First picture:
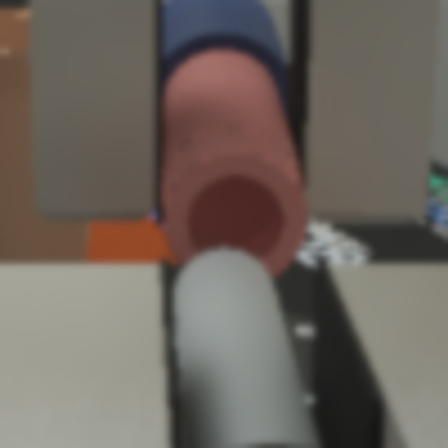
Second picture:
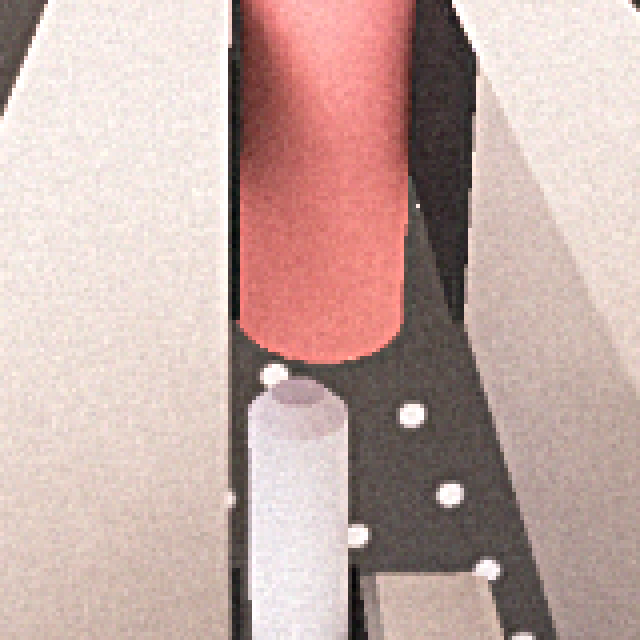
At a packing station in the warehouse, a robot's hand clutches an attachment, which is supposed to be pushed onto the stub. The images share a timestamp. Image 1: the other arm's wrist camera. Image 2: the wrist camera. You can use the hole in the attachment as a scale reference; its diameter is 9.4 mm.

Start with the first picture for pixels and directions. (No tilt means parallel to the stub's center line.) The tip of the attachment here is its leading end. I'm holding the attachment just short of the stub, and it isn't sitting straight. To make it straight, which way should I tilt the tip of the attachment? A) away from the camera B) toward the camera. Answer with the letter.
B

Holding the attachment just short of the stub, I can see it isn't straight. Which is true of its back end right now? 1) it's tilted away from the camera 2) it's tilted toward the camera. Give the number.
2

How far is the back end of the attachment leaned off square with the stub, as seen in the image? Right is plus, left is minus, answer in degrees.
2.0°

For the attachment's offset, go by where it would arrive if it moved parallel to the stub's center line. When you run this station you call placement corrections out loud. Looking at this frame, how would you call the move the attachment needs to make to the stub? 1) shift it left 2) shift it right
1

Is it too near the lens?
Yes

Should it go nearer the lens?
No

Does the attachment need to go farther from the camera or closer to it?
Farther from the camera, by 3.7 mm.
